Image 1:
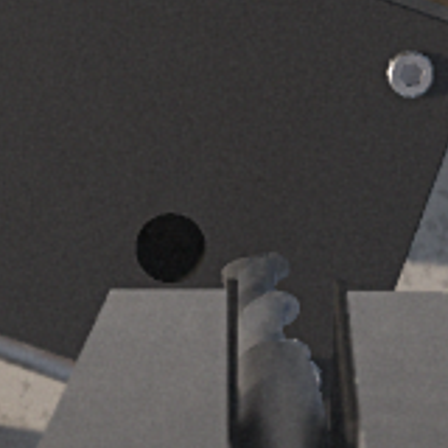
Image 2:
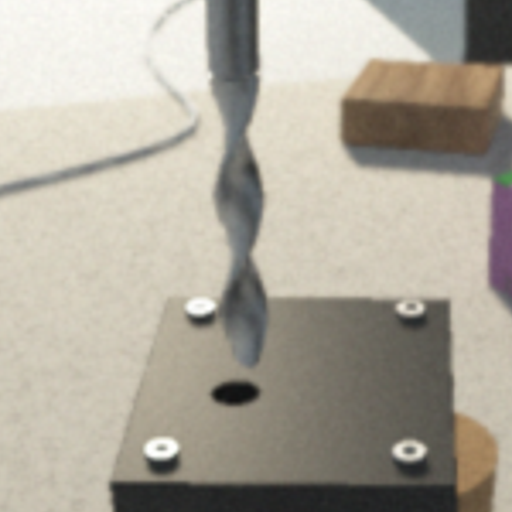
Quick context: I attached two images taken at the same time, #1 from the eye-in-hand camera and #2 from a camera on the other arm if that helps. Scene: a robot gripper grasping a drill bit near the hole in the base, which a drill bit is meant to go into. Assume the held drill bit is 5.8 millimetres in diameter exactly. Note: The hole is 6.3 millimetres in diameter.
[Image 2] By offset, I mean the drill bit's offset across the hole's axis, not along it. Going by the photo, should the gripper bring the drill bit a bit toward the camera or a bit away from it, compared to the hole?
A bit away from the camera, 7 mm.

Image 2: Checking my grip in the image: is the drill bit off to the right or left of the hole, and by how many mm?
Right, 1 mm

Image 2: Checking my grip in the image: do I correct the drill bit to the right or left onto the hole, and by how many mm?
Left, 1 mm

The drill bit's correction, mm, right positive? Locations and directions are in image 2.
-1 mm
